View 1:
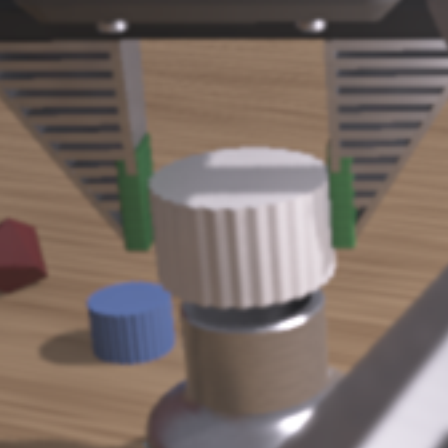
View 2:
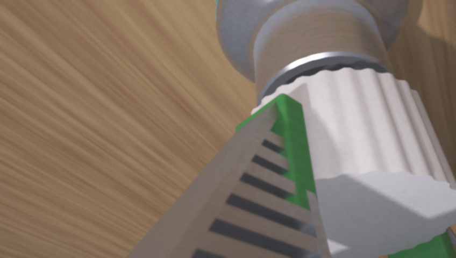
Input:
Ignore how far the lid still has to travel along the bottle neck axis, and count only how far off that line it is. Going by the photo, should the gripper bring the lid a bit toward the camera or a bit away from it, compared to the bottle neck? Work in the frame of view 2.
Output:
A bit toward the camera, 0.9 mm.
